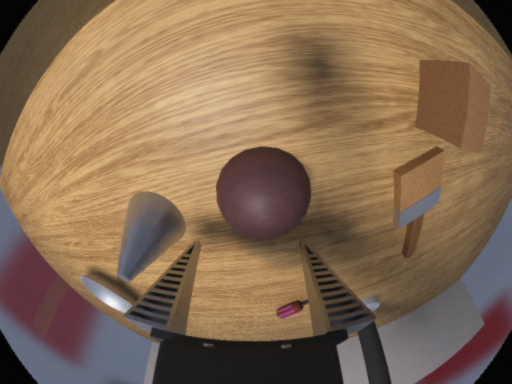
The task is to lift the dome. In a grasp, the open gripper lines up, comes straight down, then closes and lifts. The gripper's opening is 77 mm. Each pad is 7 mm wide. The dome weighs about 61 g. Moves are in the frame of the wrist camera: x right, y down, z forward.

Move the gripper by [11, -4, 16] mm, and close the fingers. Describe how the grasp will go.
A finger catches its edge, and pushes it aside.

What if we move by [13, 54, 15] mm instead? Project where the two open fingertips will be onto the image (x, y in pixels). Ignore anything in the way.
[223, 293] and [305, 291]

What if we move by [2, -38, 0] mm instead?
[201, 195] and [303, 194]

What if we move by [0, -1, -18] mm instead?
[192, 249] and [305, 250]

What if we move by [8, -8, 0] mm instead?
[209, 233] and [309, 233]

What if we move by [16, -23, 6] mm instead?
[220, 214] and [317, 213]
